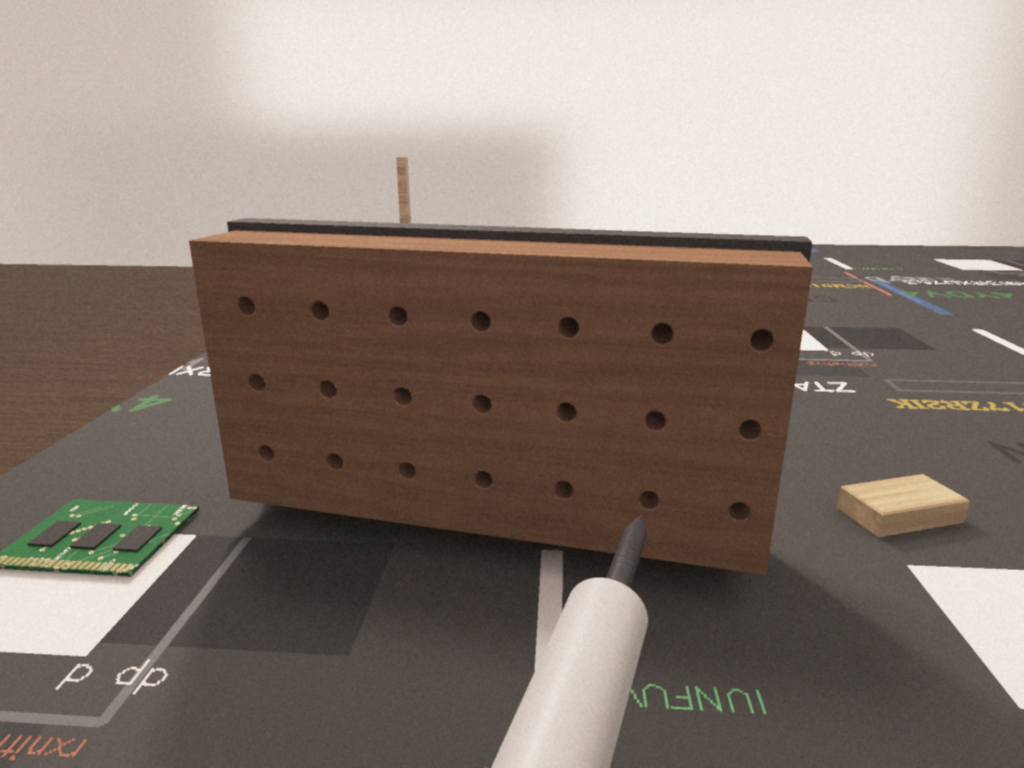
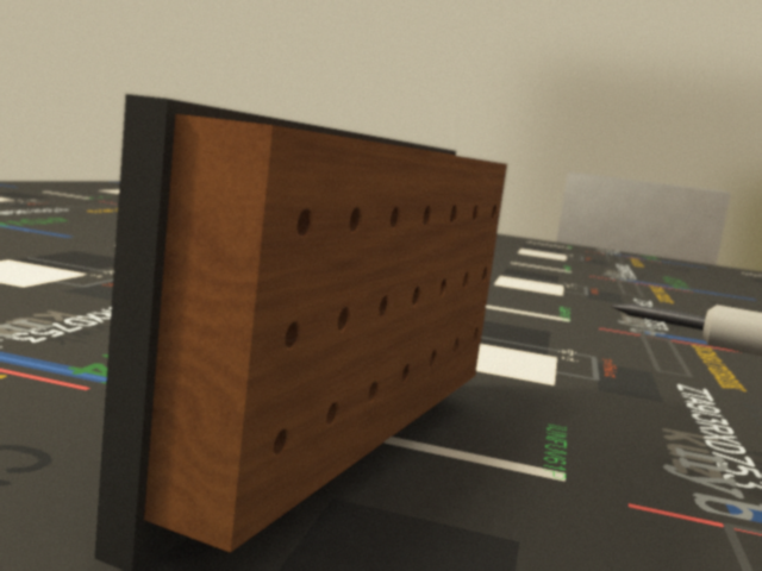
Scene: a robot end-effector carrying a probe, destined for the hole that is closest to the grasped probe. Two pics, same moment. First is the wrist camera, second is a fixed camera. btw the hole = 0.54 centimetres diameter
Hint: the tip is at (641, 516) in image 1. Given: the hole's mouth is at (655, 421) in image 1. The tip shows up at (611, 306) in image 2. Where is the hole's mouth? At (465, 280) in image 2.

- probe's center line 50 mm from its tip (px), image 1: (574, 705)
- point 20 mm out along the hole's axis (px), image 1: (650, 454)
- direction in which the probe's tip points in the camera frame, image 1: [0.34, -0.32, 0.88]
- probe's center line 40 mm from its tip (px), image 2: (746, 332)
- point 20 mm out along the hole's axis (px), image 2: (522, 291)
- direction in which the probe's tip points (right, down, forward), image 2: [-0.86, -0.18, 0.48]
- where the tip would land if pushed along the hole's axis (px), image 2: (466, 279)
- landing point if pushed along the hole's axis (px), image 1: (655, 419)
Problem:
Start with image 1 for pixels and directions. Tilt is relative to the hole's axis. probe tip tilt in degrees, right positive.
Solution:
6
